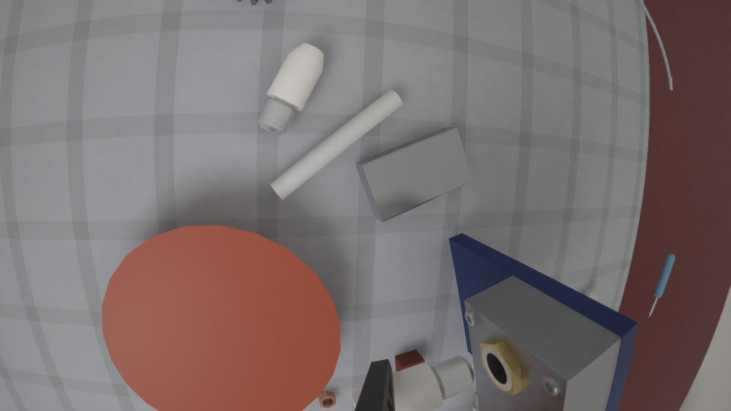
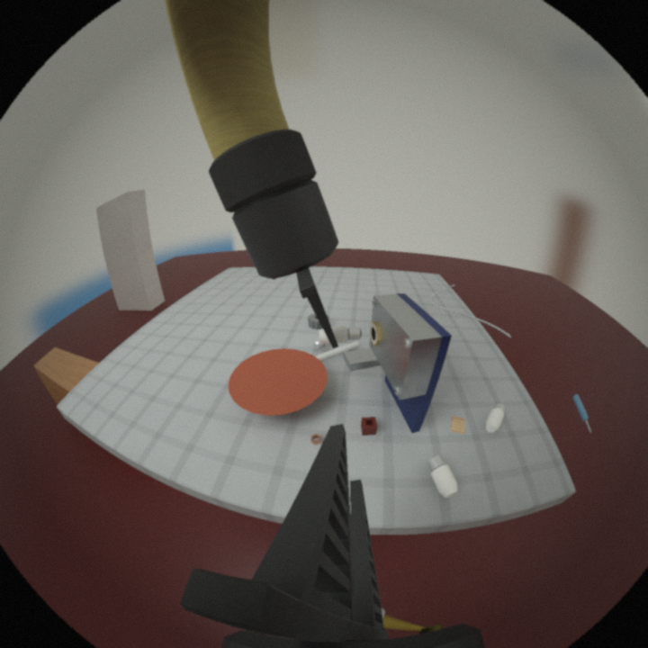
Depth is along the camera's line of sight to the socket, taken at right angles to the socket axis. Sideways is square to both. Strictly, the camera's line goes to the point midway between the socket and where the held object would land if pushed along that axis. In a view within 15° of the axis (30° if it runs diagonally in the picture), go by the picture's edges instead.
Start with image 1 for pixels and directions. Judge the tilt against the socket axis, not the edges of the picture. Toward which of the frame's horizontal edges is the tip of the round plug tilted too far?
Toward the bottom edge

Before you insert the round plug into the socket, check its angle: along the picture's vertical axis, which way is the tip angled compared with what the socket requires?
Down

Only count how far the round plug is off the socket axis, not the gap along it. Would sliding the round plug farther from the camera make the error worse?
No

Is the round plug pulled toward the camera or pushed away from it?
pulled

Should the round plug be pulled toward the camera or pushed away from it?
pushed

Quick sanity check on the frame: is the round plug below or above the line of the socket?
Above

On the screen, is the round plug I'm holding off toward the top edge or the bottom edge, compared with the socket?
top
